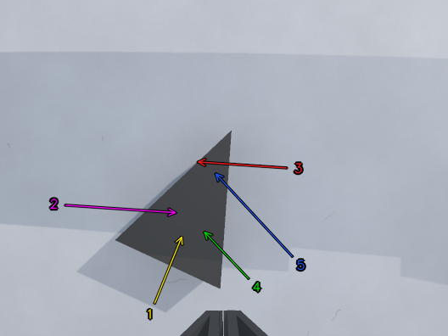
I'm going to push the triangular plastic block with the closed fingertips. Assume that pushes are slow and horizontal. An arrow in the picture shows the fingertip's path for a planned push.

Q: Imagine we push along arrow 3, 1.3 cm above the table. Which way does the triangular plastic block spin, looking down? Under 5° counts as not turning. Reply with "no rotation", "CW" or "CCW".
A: CCW
